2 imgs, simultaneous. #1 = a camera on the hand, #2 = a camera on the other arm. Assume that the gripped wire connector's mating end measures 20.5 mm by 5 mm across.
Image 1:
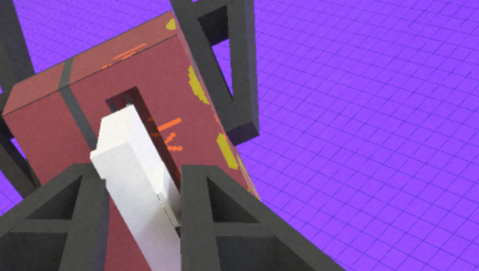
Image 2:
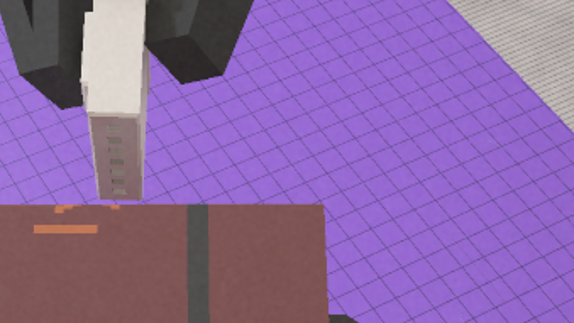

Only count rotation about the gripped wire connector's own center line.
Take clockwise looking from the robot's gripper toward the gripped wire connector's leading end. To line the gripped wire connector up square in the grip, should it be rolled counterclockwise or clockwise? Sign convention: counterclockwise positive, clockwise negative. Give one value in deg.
-26
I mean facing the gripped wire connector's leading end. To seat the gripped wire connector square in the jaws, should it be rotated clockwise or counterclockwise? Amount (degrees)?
26° counterclockwise
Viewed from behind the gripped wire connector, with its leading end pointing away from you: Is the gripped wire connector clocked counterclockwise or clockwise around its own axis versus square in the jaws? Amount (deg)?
26° counterclockwise
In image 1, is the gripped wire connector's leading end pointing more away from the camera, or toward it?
Away
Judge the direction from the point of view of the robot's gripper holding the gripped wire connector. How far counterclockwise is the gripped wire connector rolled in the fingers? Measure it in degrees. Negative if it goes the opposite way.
26
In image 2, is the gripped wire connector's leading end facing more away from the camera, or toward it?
Toward
